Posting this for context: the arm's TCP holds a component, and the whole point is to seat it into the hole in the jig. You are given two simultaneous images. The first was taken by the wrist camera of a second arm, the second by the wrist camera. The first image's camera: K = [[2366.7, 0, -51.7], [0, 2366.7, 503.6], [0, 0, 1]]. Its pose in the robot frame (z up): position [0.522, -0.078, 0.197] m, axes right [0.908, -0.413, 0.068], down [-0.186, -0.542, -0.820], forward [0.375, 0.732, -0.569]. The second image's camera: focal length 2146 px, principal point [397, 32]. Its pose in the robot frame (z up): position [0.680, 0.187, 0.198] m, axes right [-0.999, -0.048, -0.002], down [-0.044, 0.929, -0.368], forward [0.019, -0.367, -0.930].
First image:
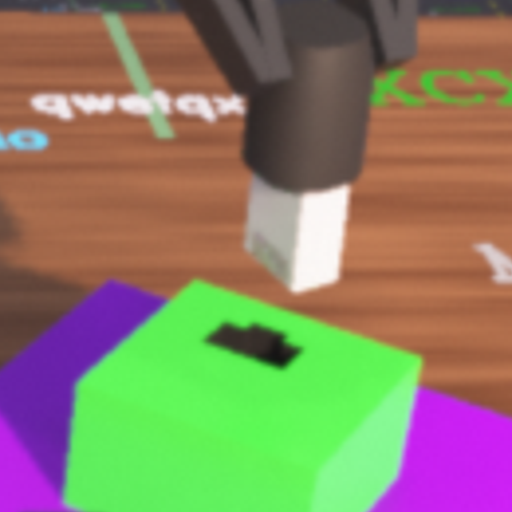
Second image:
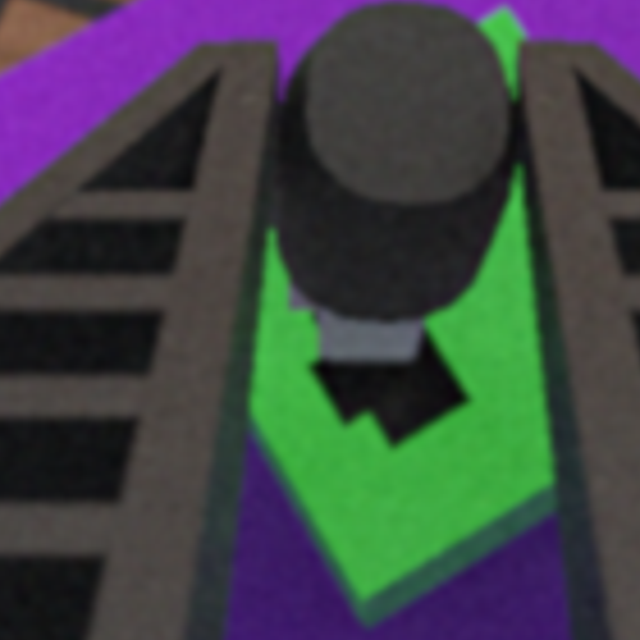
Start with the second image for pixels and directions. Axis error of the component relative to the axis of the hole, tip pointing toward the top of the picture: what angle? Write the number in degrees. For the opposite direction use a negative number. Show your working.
Tip at [365, 279]
30 mm back along its center line: [400, 129]
If it were straight, that would be at [356, 145]
The difference has a component of 16.2 px toward the top of the picture
At about 16.27 px/mm, that's 16.2 / 16.27 = 1.0 mm
Its top leans asin(1.0 / 30) = 2° that way, so its tip points toward the bottom of the picture
Answer: -2

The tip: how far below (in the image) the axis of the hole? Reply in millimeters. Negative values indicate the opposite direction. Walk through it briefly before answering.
Tip at [365, 279], hole at [390, 357]
Gap along the axis ≈ 13.3 mm
Pushed straight in, it lands at [367, 324]
Its miss has a component of 32.9 px toward the top of the picture
Scale that way ≈ 12.82 px/mm
Offset = 32.9 / 12.82 = 2.6 mm
Answer: -2.6

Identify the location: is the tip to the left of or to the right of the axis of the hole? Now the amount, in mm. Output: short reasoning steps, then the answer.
Tip at [365, 279], hole at [390, 357]
Gap along the axis ≈ 13.3 mm
Pushed straight in, it lands at [367, 324]
Its miss has a component of 22.7 px left
Scale that way ≈ 13.04 px/mm
Offset = 22.7 / 13.04 = 1.7 mm
Answer: 1.7 mm left

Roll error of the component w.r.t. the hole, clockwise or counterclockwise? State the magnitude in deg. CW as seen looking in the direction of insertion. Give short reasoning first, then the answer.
Across its tip, its midline runs from [303, 278] to [426, 281]
Matched to the hole, that would run from [311, 309] to [417, 250]
So it's rolled about 31° clockwise
Answer: 31 degrees clockwise

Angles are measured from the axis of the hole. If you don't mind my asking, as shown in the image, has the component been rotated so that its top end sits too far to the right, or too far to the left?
Its top end sits 5° too far to the right.

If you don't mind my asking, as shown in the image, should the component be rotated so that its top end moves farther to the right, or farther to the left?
Its top end should move 5° farther to the left.
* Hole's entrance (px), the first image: [253, 345]
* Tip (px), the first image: [289, 265]
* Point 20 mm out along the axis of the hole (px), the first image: [275, 213]
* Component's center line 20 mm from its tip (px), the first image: [305, 131]
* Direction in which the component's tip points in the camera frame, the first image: [-0.01, 0.78, 0.63]
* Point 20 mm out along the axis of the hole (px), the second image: [389, 290]
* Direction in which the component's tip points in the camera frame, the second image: [-0.08, 0.40, 0.91]
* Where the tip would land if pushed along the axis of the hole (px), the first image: [274, 352]

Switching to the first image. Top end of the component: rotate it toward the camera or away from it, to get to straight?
Away

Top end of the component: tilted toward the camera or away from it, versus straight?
Toward
